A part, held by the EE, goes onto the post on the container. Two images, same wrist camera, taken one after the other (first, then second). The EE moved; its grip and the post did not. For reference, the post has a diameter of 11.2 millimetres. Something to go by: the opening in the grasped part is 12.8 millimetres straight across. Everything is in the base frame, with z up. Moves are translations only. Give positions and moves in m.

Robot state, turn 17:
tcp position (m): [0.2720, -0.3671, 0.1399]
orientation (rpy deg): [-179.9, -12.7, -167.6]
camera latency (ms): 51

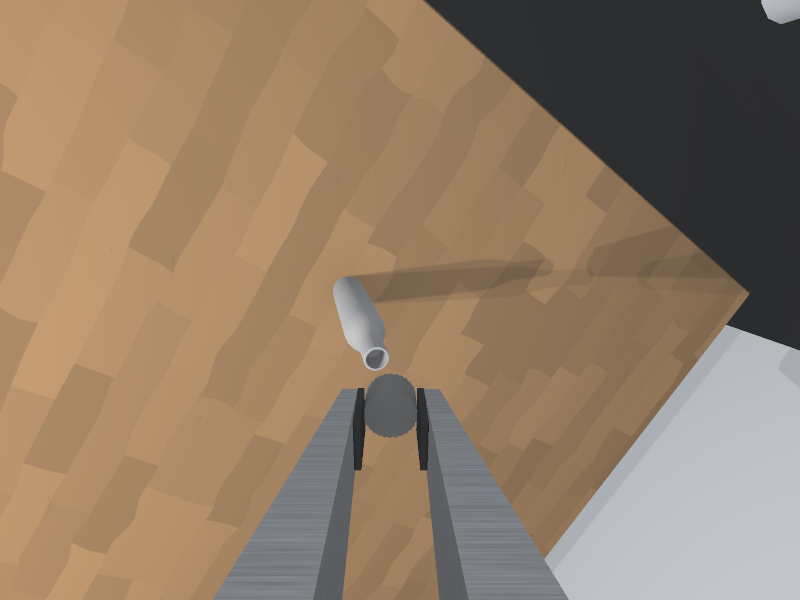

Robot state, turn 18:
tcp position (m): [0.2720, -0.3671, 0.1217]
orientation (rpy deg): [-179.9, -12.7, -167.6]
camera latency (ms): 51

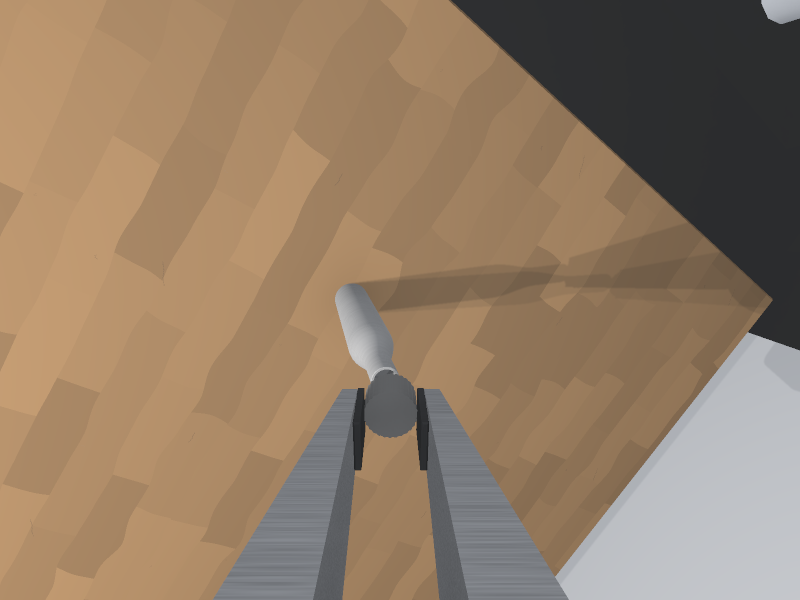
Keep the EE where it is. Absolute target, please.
[0.2720, -0.3671, 0.1217]
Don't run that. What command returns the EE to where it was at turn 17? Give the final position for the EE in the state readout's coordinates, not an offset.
[0.2720, -0.3671, 0.1399]
